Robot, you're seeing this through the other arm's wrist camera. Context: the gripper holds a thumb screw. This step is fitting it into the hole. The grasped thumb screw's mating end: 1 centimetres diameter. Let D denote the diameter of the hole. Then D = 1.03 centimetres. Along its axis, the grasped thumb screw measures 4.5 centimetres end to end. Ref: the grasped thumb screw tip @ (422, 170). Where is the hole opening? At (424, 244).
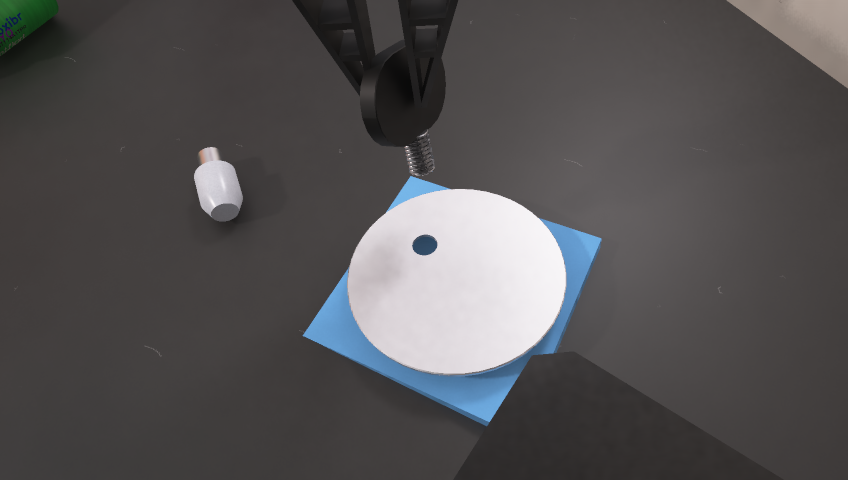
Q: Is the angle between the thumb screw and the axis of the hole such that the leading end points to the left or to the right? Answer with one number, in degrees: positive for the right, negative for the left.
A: 3
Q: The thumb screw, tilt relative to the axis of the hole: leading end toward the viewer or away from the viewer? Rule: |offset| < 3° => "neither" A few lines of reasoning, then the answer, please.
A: Leading end at (422, 170)
30 mm back along its center line: (406, 91)
If it were straight, that would be at (413, 108)
The difference has a component of 22.7 px away from the viewer
At about 1.99 px/mm, that's 22.7 / 1.99 = 11.4 mm
Its back end leans asin(11.4 / 30) = 22° that way, so its leading end points toward the viewer
So: toward
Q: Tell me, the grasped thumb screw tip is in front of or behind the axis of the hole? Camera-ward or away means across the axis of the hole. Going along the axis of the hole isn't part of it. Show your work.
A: Leading end at (422, 170), hole at (424, 244)
Gap along the axis ≈ 33.3 mm
Pushed straight in, it lands at (430, 224)
Its miss has a component of 19.1 px away from the viewer
Scale that way ≈ 1.96 px/mm
Offset = 19.1 / 1.96 = 9.7 mm
So: behind
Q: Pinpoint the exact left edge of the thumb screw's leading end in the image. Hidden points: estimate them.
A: (409, 172)
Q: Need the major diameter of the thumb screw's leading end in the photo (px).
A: 26 px
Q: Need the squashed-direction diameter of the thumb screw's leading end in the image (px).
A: 11 px
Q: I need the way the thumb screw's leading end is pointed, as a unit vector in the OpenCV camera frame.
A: [0.18, 0.83, 0.52]
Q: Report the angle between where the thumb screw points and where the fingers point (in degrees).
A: 22°
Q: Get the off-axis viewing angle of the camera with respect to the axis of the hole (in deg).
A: 36°
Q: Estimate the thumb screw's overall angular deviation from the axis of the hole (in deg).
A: 22°
